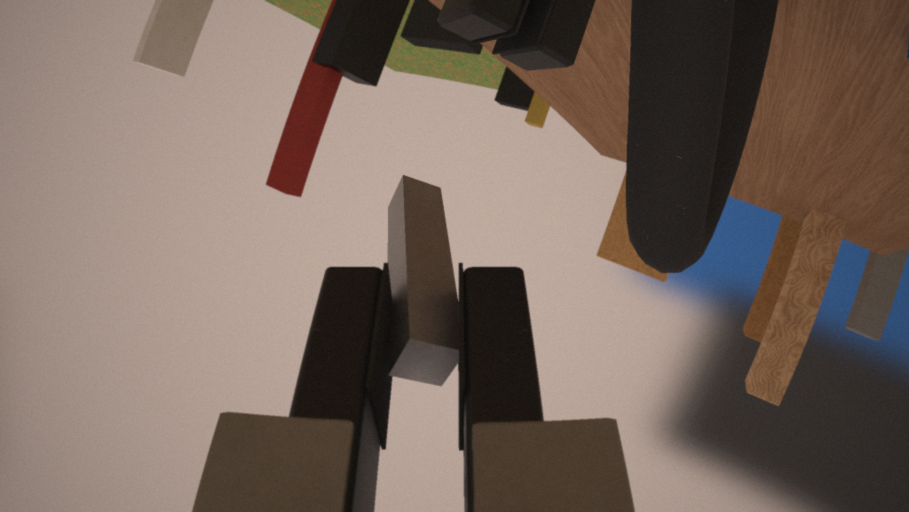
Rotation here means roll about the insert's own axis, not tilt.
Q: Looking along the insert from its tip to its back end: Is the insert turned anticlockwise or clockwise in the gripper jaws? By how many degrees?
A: 25 deg anticlockwise
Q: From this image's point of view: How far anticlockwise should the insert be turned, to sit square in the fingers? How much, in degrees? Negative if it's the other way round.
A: +25
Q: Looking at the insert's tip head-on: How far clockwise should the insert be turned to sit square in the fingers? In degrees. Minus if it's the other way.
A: +25
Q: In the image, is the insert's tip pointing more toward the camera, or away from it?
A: away
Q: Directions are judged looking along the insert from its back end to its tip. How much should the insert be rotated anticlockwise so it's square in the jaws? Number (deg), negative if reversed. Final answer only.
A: +25
